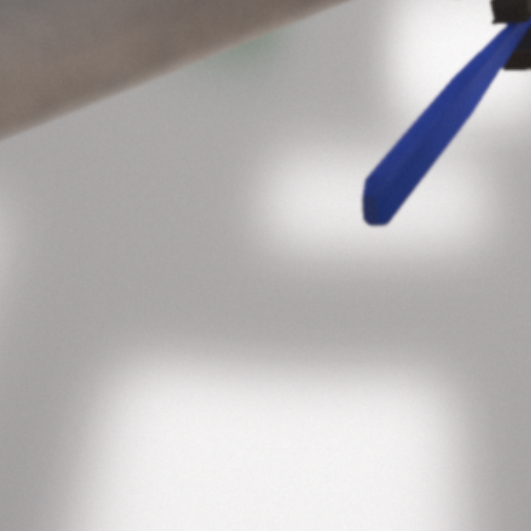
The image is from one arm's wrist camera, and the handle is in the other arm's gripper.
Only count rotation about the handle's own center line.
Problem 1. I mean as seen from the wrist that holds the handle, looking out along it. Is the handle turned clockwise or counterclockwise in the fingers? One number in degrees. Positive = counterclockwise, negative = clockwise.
11

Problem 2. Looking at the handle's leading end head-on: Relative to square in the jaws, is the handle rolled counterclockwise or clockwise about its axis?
clockwise

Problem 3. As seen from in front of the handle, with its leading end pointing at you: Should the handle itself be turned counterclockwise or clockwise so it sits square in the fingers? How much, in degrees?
counterclockwise, 11 degrees
